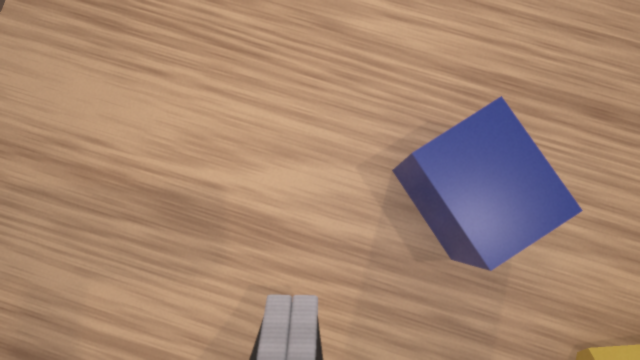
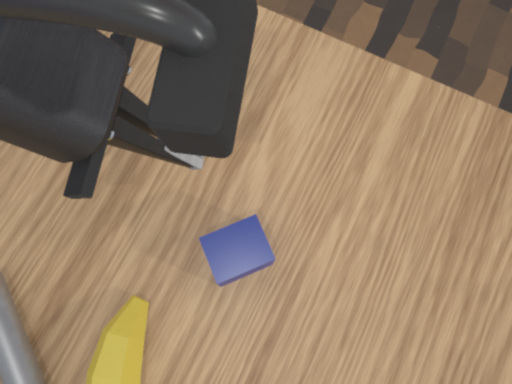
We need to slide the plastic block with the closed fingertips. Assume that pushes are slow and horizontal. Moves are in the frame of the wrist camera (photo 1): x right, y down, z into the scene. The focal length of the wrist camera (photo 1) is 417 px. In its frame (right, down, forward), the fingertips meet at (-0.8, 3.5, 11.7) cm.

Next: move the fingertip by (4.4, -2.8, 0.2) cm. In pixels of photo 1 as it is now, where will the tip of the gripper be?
(447, 204)

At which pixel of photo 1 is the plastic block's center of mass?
(473, 187)

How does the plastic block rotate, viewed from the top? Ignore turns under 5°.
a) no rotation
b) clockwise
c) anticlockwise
a

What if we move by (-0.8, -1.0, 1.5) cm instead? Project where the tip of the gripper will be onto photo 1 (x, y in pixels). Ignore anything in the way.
(270, 259)

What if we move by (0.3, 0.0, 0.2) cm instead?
(304, 303)
